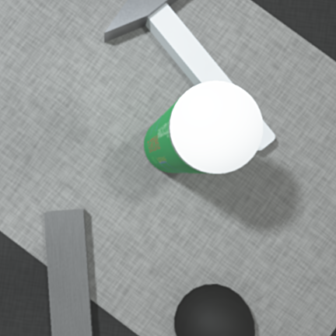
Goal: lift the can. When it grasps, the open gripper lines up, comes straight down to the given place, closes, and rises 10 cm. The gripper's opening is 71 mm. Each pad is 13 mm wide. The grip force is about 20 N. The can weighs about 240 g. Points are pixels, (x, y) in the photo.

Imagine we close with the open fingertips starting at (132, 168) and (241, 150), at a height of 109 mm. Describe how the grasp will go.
A finger hits the can on the way in.
